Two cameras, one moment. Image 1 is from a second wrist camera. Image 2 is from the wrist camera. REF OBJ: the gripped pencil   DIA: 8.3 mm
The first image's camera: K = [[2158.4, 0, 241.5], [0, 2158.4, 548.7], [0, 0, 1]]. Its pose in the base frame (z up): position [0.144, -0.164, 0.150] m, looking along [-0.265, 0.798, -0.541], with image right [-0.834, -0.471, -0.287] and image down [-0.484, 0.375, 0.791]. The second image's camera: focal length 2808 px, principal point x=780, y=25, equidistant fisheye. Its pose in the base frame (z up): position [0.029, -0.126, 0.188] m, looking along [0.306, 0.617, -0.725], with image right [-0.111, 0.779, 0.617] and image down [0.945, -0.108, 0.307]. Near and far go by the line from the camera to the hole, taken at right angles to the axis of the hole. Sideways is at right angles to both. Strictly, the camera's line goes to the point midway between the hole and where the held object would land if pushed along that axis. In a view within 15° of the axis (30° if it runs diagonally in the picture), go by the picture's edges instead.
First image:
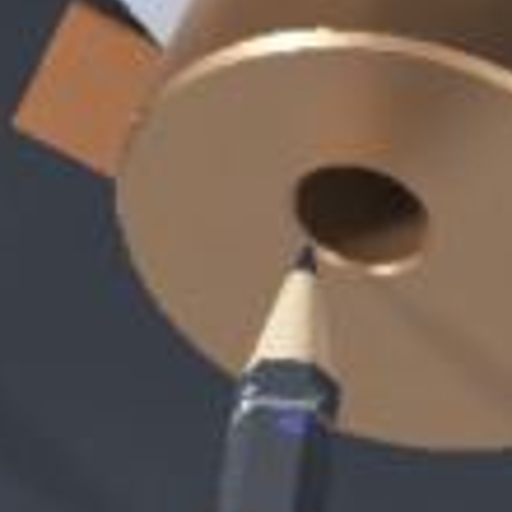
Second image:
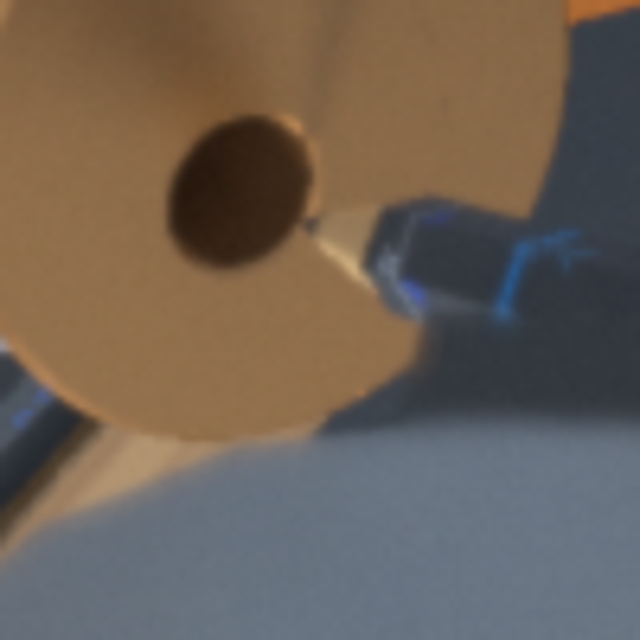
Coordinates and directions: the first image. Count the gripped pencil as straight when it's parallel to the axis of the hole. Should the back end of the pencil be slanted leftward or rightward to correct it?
It should be slanted leftward.
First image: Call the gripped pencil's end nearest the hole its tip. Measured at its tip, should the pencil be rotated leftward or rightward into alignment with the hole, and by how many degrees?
Rightward, 11°
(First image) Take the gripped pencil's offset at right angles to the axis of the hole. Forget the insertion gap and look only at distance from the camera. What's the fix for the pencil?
Move it toward the camera.
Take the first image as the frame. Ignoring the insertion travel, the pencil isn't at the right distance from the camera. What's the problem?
It's too far from the camera.
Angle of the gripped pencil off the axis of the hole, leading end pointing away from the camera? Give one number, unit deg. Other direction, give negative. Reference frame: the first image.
-6
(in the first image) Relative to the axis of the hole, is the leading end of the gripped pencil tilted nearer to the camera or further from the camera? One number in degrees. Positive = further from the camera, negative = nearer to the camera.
-6
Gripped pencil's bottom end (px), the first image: x=308, y=247
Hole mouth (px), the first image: x=359, y=220
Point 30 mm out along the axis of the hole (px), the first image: x=255, y=508
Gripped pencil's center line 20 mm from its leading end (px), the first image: x=278, y=460
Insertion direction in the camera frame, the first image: [0.29, -0.79, 0.54]
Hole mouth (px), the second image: x=244, y=195
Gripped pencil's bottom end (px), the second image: x=306, y=224
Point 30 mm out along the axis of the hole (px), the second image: x=478, y=370
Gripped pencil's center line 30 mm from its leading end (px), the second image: x=569, y=299
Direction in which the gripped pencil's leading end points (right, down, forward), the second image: [-0.66, -0.10, 0.74]
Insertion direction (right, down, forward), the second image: [-0.62, -0.31, 0.72]
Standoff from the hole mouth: 2 mm
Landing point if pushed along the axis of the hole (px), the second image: x=293, y=214
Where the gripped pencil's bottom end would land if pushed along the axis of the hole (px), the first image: x=314, y=231
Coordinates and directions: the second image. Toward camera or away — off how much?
4 mm away from the camera.
